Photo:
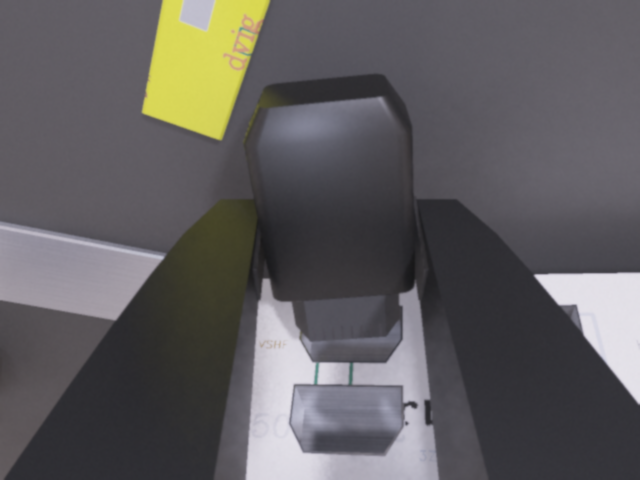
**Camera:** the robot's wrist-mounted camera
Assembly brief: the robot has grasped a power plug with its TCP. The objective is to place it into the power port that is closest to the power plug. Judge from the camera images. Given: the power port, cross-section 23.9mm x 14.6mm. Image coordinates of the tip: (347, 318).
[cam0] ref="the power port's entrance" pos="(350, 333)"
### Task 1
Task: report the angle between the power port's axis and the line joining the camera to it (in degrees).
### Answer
31 degrees

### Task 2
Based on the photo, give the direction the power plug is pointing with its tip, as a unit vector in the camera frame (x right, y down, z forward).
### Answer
[0.10, 0.84, 0.54]

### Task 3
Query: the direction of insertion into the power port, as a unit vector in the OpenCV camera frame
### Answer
[0.14, 0.64, 0.76]

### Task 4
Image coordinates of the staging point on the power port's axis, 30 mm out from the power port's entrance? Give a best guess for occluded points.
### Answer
(335, 257)

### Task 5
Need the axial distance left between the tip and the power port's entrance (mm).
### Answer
8.9 mm

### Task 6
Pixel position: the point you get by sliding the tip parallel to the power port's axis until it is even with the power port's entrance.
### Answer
(351, 338)

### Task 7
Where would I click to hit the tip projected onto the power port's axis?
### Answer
(346, 313)

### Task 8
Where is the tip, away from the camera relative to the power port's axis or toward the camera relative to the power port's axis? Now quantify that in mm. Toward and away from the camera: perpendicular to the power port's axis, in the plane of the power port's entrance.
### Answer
Toward, 1.3 mm

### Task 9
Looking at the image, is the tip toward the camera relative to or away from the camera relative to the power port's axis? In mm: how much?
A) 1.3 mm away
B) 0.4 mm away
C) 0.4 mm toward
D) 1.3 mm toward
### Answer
D

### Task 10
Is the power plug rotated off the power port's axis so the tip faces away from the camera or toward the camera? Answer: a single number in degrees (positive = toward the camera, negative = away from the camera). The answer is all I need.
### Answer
17

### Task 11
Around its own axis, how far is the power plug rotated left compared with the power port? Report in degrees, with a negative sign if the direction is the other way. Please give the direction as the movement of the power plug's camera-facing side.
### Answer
-6

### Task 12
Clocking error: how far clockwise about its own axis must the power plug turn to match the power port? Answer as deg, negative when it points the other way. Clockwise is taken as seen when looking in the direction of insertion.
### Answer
6

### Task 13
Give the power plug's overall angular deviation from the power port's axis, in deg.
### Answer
17 degrees

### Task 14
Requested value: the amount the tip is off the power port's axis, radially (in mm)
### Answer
1.3 mm
